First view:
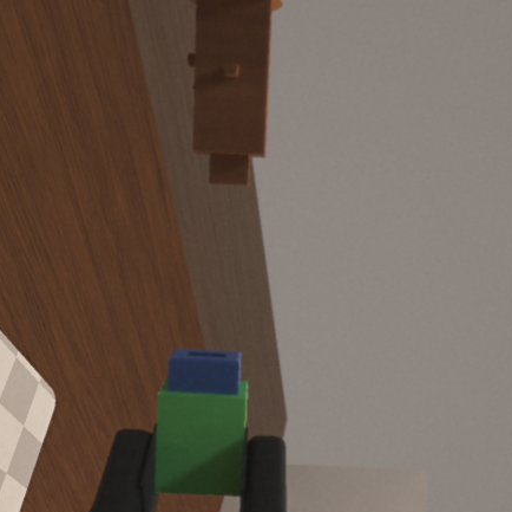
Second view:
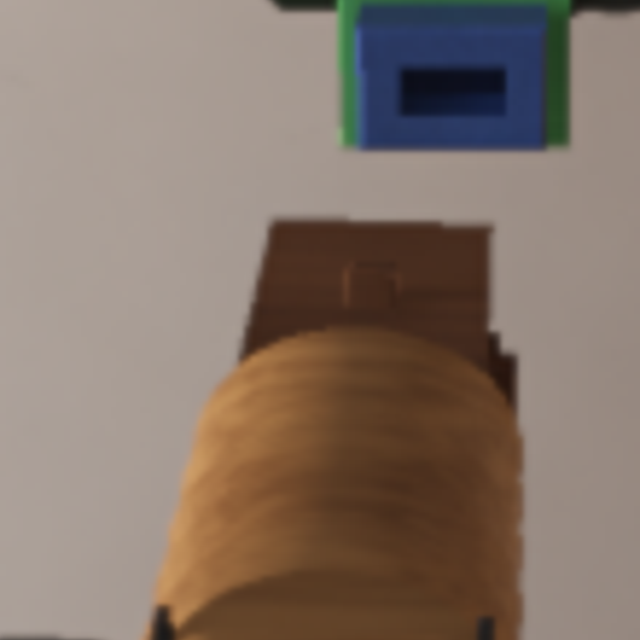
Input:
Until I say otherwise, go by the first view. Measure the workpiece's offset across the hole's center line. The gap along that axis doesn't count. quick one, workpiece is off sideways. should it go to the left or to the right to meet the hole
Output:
to the left
